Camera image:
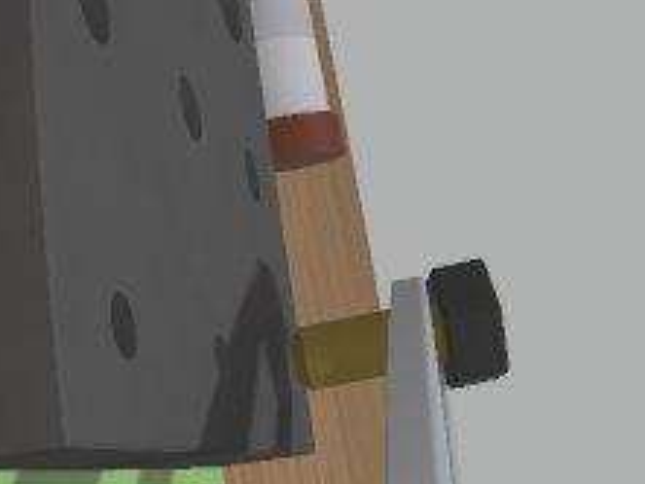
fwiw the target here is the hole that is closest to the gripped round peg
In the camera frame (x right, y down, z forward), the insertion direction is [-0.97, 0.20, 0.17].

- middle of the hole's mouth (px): (281, 379)
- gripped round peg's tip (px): (294, 361)
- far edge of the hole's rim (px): (289, 378)
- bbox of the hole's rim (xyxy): [270, 339, 291, 420]
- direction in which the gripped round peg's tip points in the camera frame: [-0.98, 0.20, 0.00]
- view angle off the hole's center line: 78 degrees
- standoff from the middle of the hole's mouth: 3.7 mm
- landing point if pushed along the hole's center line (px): (274, 364)
